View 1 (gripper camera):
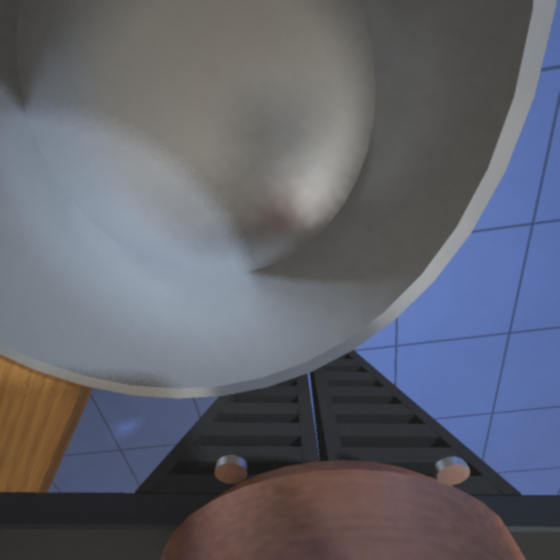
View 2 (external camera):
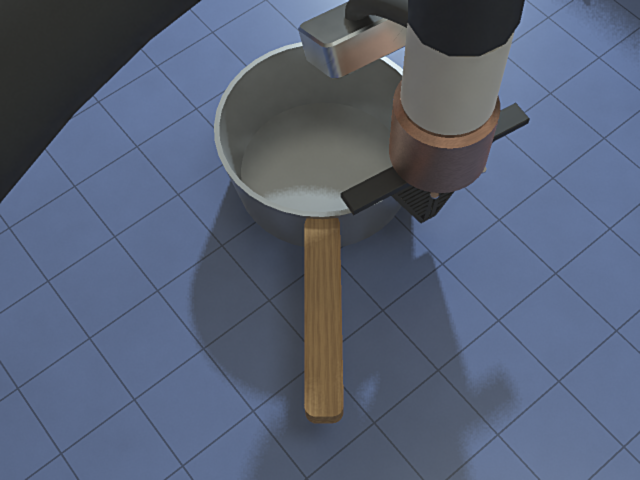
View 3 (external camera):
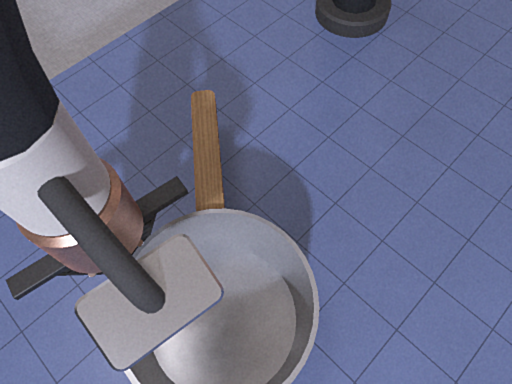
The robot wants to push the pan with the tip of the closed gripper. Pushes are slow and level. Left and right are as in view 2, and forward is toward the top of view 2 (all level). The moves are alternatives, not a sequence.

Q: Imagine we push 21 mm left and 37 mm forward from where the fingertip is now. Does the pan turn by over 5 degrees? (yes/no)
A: yes

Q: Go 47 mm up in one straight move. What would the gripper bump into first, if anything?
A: Nothing

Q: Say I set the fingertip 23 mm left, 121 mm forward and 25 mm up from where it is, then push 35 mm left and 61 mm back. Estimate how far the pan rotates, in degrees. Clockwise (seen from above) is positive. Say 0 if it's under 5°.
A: 0

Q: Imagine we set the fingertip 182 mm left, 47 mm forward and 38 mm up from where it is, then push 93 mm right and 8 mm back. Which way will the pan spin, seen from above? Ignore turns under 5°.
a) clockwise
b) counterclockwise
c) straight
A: c

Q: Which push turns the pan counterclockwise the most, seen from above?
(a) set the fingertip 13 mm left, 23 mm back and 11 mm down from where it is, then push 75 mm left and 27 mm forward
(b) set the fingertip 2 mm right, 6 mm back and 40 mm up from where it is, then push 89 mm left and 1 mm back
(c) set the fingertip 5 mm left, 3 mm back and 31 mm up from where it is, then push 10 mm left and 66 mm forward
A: (c)

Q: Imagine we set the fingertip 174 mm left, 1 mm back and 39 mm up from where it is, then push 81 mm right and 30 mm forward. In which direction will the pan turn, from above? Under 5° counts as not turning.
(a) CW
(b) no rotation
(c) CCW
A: b
